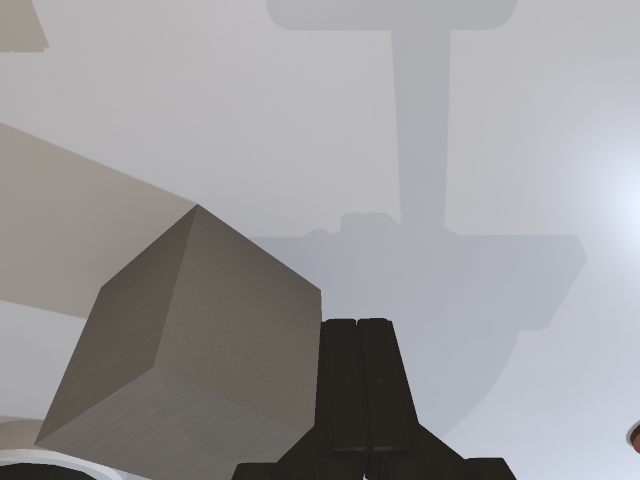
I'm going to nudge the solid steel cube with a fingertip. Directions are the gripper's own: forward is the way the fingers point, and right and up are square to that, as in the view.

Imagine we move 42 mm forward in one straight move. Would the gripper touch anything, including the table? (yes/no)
no
